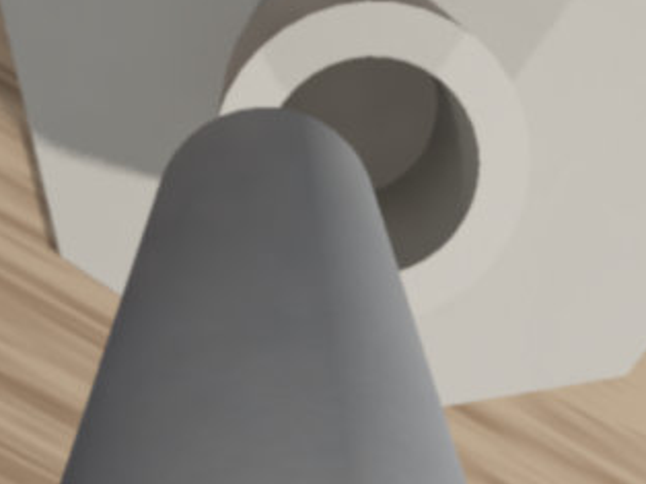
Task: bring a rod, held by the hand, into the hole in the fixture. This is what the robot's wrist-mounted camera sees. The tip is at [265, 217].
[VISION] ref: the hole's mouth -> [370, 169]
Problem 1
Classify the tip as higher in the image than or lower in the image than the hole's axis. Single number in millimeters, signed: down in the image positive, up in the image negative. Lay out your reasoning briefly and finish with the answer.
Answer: Tip at [265, 217], hole at [370, 169]
Gap along the axis ≈ 23.9 mm
Pushed straight in, it lands at [265, 166]
Its miss has a component of 2.7 px up in the image
Scale that way ≈ 9.58 px/mm
Offset = 2.7 / 9.58 = 0.3 mm
Answer: -0.3

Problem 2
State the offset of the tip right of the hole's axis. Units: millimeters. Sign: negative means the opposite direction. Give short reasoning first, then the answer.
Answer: Tip at [265, 217], hole at [370, 169]
Gap along the axis ≈ 23.9 mm
Pushed straight in, it lands at [265, 166]
Its miss has a component of 104.9 px left
Scale that way ≈ 9.52 px/mm
Offset = 104.9 / 9.52 = 11.0 mm
Answer: -11.0
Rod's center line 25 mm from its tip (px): [264, 292]
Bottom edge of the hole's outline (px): [367, 276]
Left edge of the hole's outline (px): [260, 169]
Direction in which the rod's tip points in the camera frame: [0.00, -0.39, 0.92]
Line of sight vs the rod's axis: 13°
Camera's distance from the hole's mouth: 15.9 cm
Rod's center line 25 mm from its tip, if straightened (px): [264, 292]
